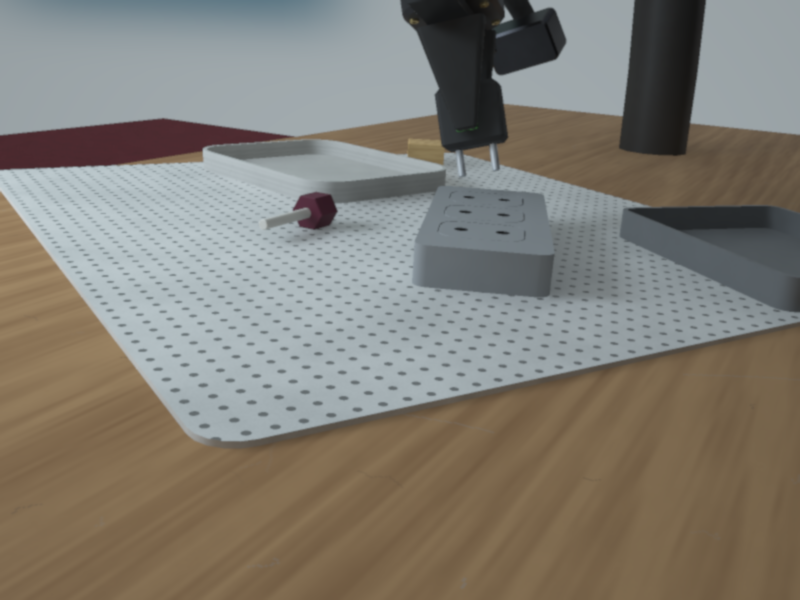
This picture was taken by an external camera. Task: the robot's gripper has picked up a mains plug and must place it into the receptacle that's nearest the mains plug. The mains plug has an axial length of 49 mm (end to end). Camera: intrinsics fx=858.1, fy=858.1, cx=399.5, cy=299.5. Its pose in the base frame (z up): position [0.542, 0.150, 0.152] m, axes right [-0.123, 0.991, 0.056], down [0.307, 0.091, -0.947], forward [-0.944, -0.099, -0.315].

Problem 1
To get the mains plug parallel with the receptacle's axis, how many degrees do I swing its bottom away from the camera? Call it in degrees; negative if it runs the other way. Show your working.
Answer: If it were straight, the mains plug would be seen about 80° from end-on
It's seen about 98° from end-on
Its back end leans 98 - 80 = 18° away from the camera, so its bottom points toward the camera
So: 18
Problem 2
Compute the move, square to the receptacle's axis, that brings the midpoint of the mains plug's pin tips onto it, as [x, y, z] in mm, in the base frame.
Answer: [10.0, 5.1, 0.0]
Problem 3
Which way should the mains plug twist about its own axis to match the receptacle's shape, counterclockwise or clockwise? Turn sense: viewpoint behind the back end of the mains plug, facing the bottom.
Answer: counterclockwise
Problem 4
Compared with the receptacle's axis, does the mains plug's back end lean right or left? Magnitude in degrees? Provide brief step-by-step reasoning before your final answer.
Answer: Bottom at (479, 173)
20 mm back along its center line: (474, 137)
If it were straight, that would be at (482, 137)
The difference has a component of 8.1 px left
At about 1.84 px/mm, that's 8.1 / 1.84 = 4.4 mm
Its back end leans asin(4.4 / 20) = 13° that way, so its bottom points right
So: left, 13°
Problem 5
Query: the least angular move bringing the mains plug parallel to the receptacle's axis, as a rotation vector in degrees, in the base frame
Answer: [-13, 17, 0]
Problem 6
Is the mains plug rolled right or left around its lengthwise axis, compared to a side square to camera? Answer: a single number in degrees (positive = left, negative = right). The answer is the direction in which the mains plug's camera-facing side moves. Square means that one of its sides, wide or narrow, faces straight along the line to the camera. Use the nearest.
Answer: 10
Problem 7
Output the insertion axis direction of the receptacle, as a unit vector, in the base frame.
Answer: [0.00, 0.00, -1.00]
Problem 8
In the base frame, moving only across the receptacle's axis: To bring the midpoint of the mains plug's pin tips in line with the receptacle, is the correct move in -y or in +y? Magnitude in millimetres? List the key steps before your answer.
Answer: Move right ≈ 4.9 mm, along [-0.02, 1.00, 0.00]
Move away from the camera ≈ -10.1 mm, along [-1.00, -0.02, 0.00]
y: 4.9 × 1.0 + -10.1 × -0.02 = 5.1 mm
So: +y, 5.1 mm
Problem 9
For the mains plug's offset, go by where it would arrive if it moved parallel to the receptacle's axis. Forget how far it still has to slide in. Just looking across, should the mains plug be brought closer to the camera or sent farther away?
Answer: closer
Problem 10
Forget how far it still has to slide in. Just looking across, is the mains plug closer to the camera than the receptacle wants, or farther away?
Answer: farther away
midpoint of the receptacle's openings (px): (486, 198)
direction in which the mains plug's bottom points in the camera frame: [0.14, 0.99, 0.00]
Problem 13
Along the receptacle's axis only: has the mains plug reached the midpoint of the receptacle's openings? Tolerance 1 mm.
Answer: no
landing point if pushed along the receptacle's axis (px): (477, 194)
